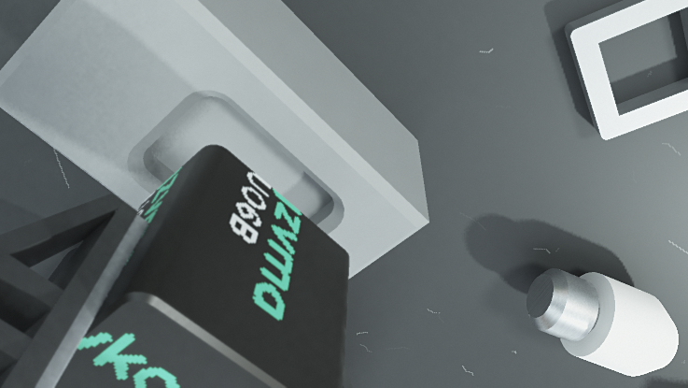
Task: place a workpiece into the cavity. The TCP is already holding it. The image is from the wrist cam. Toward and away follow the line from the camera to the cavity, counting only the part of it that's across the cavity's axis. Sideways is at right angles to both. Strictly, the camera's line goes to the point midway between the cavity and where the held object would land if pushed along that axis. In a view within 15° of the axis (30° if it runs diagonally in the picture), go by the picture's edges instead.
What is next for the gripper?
Move the workpiece 3.9 mm left and 2.4 mm to the far side. Then slide it straight in.
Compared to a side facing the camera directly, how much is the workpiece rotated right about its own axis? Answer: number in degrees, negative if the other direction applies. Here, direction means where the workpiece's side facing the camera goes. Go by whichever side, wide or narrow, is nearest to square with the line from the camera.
28
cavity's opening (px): [238, 189]
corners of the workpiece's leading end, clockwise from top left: [139, 209], [215, 140], [351, 257], [275, 312]
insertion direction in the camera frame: [0.00, -0.46, 0.89]
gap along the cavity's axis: 13.9 mm
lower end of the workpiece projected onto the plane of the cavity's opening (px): [263, 185]
